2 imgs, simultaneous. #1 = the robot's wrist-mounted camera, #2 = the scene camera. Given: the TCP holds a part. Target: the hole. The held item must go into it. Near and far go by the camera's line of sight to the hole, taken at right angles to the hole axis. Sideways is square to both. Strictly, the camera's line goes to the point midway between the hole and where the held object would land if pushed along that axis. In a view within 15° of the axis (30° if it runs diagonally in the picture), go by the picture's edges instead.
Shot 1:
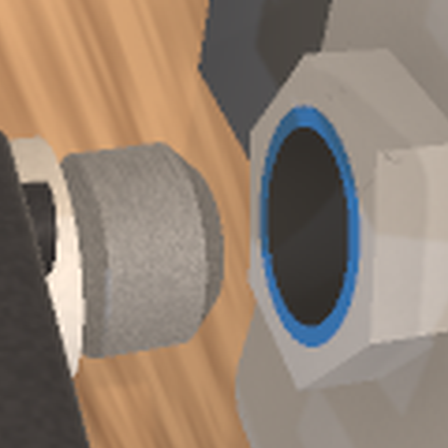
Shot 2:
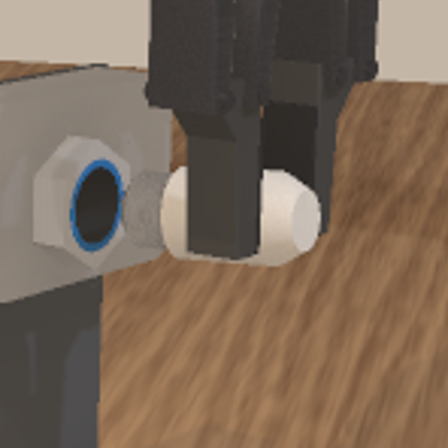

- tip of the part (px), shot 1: x=197, y=238
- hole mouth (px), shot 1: x=305, y=226
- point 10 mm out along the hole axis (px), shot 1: x=207, y=235
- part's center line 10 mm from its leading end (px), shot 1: x=92, y=254
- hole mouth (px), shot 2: x=97, y=205
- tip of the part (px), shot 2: x=134, y=208
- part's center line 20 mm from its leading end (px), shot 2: x=206, y=213
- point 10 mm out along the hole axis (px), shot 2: x=130, y=211
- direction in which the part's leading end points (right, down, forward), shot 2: [-0.84, -0.09, 0.53]
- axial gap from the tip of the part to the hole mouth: 11.3 mm
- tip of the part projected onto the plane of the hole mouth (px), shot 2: x=96, y=202
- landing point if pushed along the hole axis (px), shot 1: x=309, y=228
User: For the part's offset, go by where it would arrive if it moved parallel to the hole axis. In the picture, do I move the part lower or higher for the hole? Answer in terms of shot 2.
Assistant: Move it lower in the picture.
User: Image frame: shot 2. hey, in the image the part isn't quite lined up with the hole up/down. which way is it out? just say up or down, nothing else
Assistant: up
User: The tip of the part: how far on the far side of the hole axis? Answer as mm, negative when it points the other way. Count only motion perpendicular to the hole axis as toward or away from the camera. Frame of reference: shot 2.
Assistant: -0.7
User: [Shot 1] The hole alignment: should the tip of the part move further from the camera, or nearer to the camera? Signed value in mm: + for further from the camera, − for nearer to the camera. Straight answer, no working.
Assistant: 1.0
